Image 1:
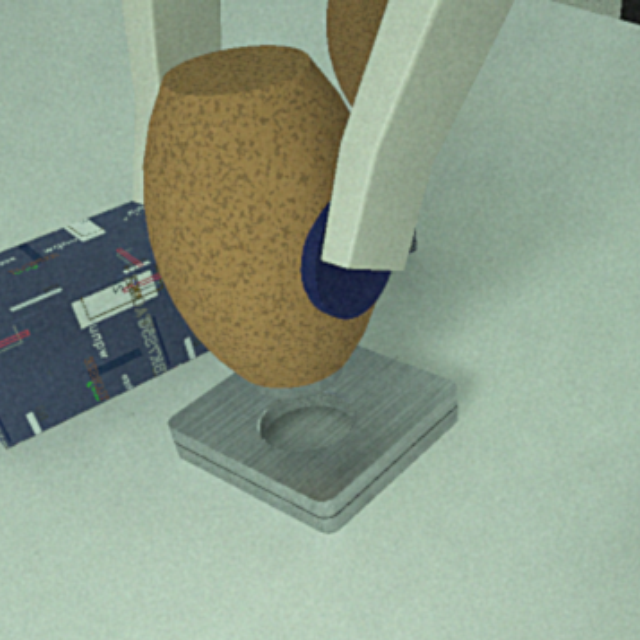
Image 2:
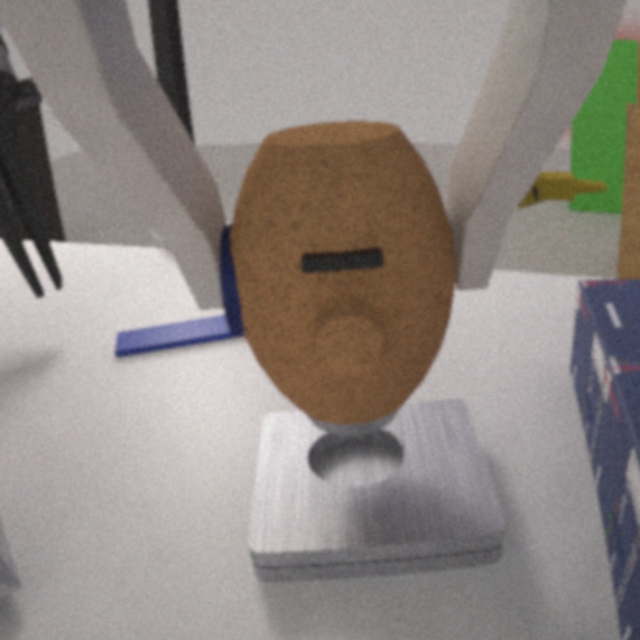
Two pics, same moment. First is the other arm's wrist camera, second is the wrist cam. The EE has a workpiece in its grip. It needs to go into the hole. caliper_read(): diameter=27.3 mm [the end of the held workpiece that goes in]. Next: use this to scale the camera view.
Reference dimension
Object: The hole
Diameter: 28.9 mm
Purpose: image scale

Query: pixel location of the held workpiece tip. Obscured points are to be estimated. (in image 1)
(297, 372)

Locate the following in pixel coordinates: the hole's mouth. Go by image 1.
(306, 419)

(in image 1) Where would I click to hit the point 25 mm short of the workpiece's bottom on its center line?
(281, 293)

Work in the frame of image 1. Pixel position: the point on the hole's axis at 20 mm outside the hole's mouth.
(295, 363)

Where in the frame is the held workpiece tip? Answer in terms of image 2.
(352, 409)

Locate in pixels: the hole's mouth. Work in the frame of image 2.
(356, 454)

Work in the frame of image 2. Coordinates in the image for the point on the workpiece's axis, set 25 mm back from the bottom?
(347, 332)

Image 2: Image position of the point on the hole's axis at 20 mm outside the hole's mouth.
(352, 399)

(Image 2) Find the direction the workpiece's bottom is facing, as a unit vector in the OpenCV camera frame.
[0.08, 0.92, 0.39]

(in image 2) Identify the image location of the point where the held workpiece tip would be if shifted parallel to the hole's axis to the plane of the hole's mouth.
(356, 454)

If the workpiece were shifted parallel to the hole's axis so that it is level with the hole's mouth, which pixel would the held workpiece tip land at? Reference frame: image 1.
(306, 419)

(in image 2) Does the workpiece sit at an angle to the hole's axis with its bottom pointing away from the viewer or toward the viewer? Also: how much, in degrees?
0 deg
